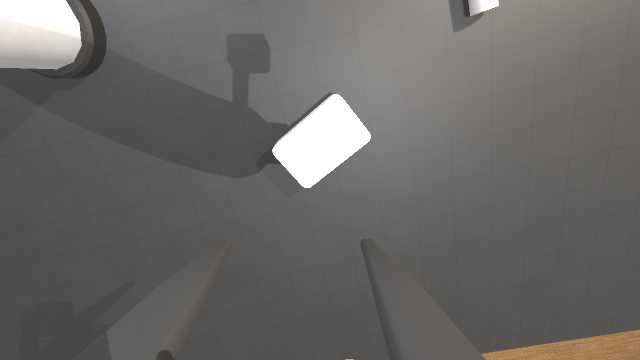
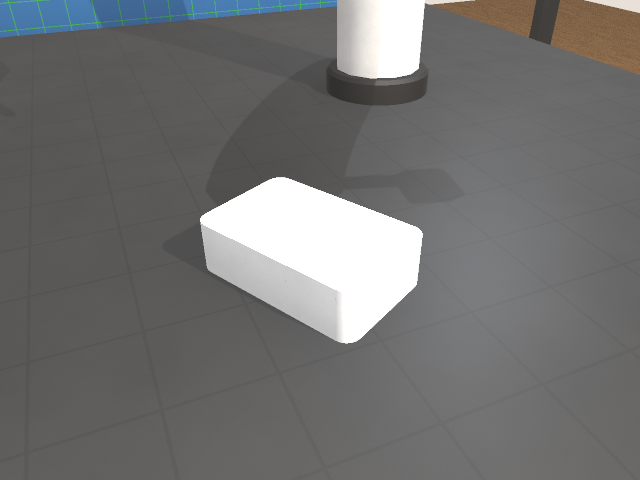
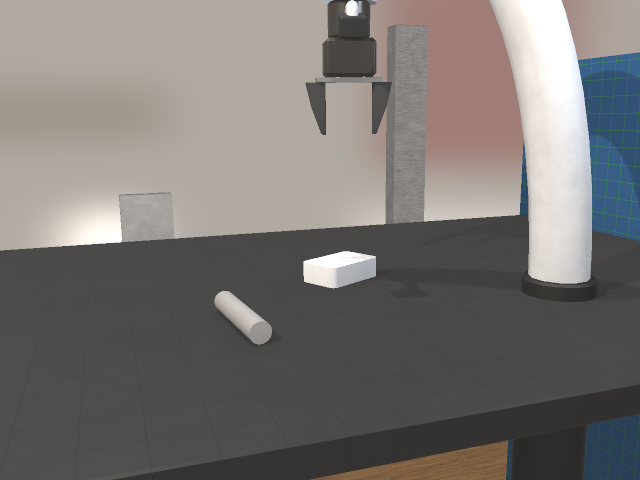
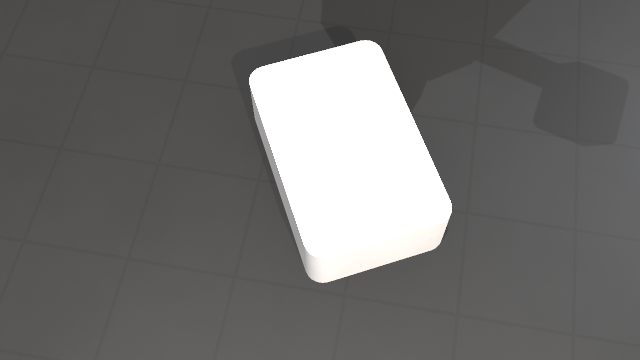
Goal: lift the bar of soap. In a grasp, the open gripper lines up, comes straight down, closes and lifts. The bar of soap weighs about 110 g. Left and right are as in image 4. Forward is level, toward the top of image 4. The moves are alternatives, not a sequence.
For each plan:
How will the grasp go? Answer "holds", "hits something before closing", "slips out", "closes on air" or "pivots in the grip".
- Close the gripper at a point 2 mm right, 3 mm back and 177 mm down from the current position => hits something before closing
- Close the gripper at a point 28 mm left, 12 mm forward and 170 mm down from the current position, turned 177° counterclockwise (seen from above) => slips out
